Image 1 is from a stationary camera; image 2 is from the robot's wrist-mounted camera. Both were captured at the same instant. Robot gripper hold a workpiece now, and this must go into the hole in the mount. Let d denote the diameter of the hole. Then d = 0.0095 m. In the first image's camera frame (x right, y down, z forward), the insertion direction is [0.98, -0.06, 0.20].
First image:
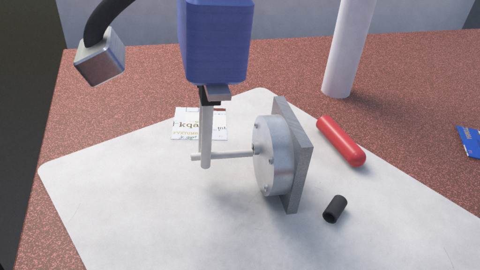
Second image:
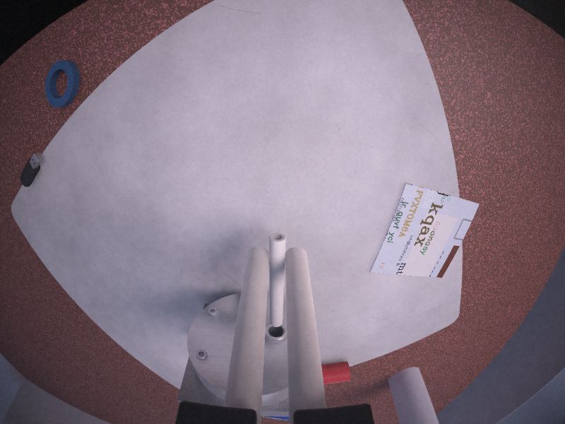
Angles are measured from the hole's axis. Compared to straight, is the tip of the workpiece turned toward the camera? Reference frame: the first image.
No
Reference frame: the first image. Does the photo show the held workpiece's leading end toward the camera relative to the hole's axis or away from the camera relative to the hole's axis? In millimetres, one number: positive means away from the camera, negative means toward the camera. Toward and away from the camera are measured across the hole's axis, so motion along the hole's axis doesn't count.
+4.2
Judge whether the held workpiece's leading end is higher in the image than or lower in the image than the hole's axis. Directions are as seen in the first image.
Lower
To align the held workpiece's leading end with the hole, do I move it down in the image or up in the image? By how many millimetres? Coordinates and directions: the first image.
4.9 mm up
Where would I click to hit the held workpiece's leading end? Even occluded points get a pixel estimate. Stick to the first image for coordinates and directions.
(252, 152)
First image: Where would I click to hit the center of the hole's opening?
(252, 148)
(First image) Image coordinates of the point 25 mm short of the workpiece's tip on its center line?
(229, 154)
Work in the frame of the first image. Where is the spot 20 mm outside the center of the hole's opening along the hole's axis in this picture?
(234, 149)
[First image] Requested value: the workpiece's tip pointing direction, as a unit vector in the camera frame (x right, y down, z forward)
[0.97, -0.06, 0.23]
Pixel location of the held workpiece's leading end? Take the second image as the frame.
(276, 322)
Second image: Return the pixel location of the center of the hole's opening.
(276, 330)
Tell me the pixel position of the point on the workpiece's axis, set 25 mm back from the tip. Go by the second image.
(276, 296)
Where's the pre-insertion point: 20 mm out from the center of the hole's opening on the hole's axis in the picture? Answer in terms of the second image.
(277, 309)
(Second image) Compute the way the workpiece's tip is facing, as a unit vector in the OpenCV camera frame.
[-0.03, 0.89, 0.46]
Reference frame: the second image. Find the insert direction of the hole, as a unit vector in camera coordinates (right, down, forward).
[-0.04, 0.90, 0.44]
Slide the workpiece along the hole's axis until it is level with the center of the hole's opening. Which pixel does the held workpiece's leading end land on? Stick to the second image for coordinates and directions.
(276, 322)
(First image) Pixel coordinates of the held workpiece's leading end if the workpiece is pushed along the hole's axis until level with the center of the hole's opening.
(252, 152)
